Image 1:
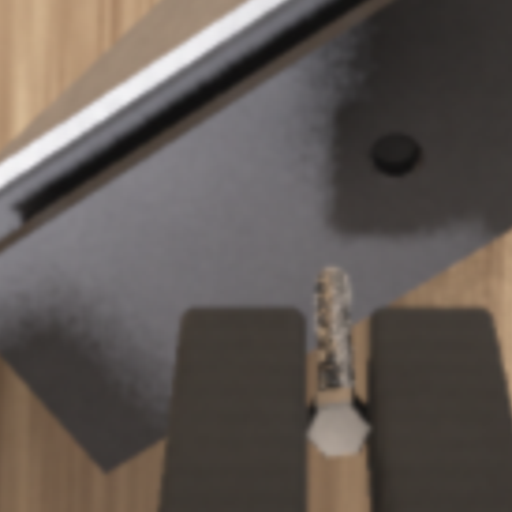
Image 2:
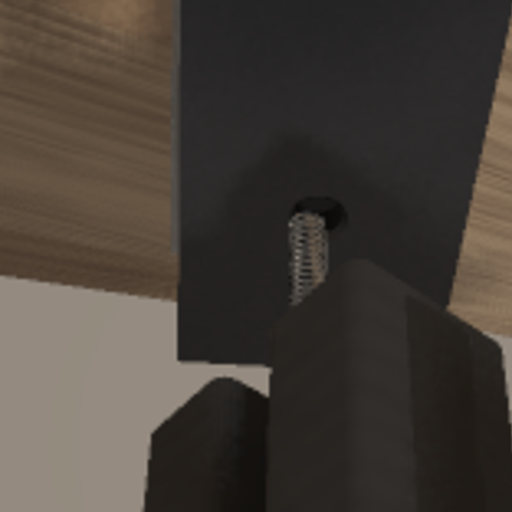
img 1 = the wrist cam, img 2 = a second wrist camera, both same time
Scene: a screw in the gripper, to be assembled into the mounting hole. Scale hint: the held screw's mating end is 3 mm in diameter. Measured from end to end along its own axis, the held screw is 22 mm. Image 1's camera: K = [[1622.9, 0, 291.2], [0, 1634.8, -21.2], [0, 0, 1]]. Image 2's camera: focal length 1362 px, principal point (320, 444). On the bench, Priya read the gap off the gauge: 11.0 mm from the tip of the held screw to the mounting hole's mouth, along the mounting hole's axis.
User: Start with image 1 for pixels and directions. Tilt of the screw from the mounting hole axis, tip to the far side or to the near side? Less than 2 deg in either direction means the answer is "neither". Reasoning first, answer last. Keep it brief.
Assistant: Tip at (331, 280)
20 mm back along its center line: (337, 412)
If it were straight, that would be at (337, 418)
The difference has a component of 5.0 px to the near side
At about 11.09 px/mm, that's 5.0 / 11.09 = 0.5 mm
Its back end leans asin(0.5 / 20) = 1° that way, so its tip points to the far side
Final answer: neither
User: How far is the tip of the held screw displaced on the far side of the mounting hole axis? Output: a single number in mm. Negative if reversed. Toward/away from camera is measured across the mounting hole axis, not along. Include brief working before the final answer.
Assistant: Image 1: tip at (331, 280), mounting hole at (395, 159)
Image 2: tip at (307, 225), mounting hole at (318, 219)
Let g be the gap along the axis, d the offset away from image 1's camera, and s the offset to the right in image 1
s ≈ -6.7 mm
In image 1 it looks 9.8 mm out along the axis: 0.45 g + 0.89 d + 0.04 s = 9.8
In image 2 it looks 0.5 mm out along the axis: 0.65 g - 0.43 d + 0.63 s = 0.5
Solving: g = 11.1 mm, d = 5.7 mm
Final answer: 5.7
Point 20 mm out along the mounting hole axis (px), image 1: (410, 270)
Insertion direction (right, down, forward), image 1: [0.00, -0.35, 0.94]
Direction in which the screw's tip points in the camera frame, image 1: [0.00, -0.33, 0.94]
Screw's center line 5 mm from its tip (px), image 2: (307, 268)
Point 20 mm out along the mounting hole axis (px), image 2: (318, 383)
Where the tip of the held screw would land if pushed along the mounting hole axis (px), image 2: (307, 139)
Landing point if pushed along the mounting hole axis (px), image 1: (329, 219)
